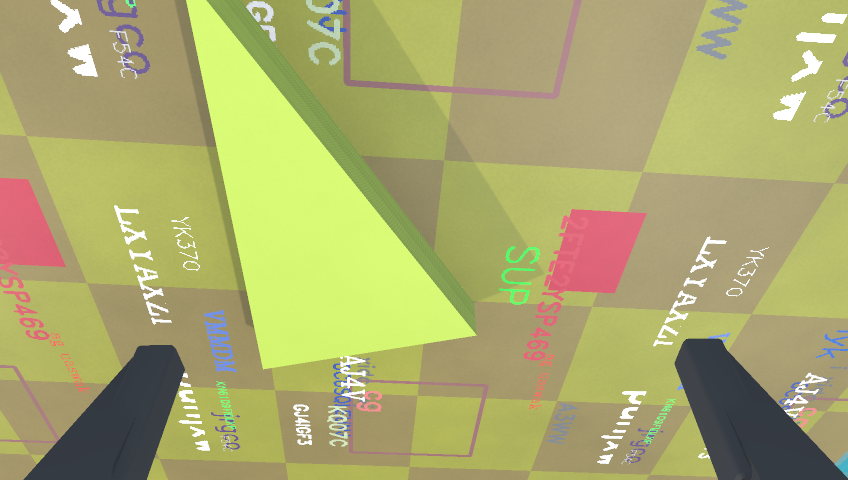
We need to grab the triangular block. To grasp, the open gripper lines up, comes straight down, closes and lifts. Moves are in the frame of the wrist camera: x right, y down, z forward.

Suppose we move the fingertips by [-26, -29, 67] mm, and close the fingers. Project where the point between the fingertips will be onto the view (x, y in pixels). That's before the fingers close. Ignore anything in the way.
[333, 206]

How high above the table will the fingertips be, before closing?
7 mm

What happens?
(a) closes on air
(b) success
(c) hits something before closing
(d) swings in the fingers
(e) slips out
b
